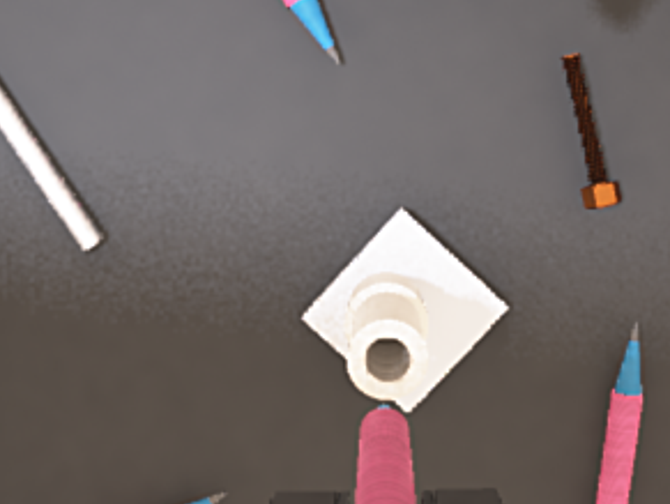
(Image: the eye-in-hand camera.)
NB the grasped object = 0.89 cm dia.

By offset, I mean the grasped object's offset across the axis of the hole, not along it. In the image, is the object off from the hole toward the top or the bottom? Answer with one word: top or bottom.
bottom

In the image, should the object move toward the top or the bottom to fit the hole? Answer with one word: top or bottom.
top

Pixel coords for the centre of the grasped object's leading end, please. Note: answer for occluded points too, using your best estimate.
(384, 404)

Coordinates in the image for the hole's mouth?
(387, 360)

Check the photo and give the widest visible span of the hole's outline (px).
47

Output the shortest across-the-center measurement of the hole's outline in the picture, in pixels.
45

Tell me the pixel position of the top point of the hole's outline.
(387, 337)

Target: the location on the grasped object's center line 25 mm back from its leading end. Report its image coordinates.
(384, 438)

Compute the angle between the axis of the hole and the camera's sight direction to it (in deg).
12

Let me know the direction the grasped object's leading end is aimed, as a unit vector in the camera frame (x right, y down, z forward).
[0.00, -0.15, 0.99]

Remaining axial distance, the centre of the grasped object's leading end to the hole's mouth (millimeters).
Unclear when looking along the axis: probably 0 to 6 mm. A side view would help.

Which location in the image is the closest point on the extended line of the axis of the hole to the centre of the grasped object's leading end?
(387, 360)

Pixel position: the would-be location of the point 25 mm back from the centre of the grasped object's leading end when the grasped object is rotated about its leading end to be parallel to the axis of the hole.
(384, 438)

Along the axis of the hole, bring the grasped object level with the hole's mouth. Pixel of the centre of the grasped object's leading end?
(384, 404)
